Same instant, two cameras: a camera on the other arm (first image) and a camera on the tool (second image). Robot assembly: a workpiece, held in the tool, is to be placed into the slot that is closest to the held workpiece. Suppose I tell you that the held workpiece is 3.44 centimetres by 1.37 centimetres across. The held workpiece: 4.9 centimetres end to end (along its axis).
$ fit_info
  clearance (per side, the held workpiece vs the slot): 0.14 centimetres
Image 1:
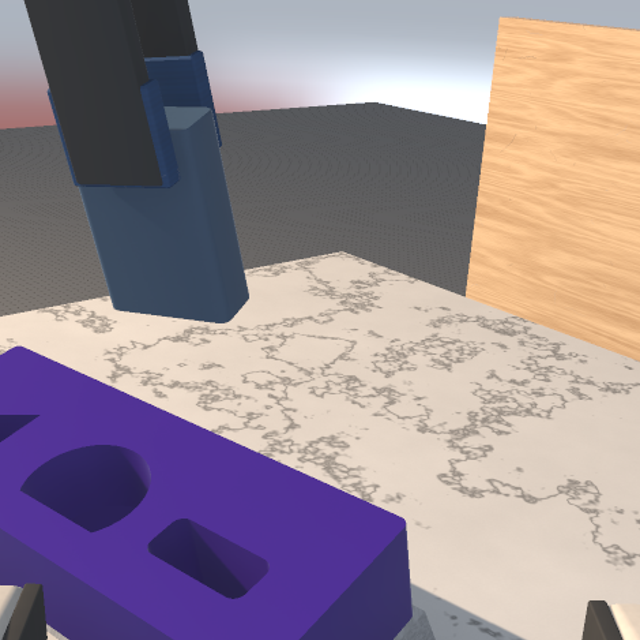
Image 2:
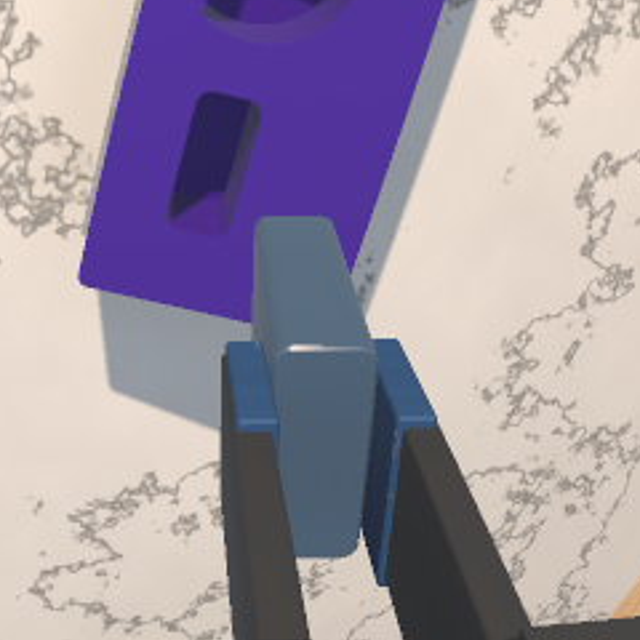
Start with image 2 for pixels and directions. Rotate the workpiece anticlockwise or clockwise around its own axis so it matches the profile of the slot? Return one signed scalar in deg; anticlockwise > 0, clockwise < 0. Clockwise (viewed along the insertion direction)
-14
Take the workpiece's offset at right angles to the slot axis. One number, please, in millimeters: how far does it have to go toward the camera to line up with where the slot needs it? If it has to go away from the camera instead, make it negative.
+2.3 mm
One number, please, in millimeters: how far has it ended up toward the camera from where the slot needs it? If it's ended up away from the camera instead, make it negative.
-2.3 mm
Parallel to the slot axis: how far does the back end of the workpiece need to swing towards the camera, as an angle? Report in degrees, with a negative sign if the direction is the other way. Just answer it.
-2
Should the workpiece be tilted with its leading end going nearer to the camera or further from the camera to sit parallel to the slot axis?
nearer
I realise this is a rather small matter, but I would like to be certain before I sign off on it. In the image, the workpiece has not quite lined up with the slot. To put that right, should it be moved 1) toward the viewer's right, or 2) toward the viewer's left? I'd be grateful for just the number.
2
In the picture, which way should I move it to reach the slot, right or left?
left
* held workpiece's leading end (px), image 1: (180, 303)
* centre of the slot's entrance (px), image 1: (207, 556)
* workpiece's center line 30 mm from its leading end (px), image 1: (154, 194)
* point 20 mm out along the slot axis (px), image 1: (195, 503)
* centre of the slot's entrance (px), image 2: (213, 166)
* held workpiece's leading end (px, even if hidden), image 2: (290, 306)
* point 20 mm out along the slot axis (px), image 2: (216, 193)
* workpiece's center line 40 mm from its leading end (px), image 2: (312, 425)
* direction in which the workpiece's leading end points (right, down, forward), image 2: [0.02, -0.48, 0.88]
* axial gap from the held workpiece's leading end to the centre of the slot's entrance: 77.4 mm
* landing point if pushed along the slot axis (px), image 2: (259, 167)
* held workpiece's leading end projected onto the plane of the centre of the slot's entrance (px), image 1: (226, 529)
